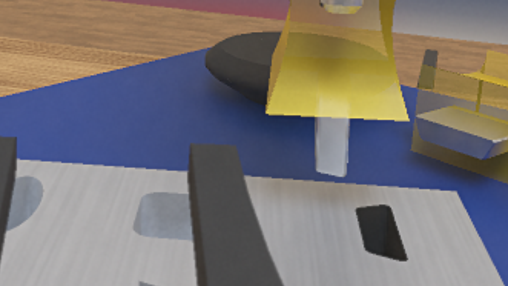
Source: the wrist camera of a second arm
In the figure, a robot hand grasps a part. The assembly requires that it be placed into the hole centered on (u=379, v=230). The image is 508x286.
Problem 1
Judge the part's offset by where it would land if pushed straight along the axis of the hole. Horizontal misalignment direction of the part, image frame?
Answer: left

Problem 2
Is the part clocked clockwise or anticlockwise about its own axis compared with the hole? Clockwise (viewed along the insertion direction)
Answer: clockwise

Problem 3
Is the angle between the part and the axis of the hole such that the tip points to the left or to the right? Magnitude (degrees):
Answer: 2 degrees right

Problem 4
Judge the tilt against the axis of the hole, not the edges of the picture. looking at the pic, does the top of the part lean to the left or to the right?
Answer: left

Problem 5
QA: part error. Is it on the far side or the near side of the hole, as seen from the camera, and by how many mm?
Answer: Far side, 19 mm

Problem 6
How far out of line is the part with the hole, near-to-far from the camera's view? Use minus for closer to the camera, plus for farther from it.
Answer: +19 mm

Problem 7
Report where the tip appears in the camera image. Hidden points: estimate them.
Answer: [329, 156]

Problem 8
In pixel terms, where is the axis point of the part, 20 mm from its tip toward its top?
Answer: [333, 73]

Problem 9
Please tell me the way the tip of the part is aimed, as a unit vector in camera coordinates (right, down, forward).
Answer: [-0.02, 0.97, 0.26]

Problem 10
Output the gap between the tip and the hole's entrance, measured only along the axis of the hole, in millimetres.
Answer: 9

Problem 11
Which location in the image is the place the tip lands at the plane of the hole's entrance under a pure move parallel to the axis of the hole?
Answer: [325, 192]
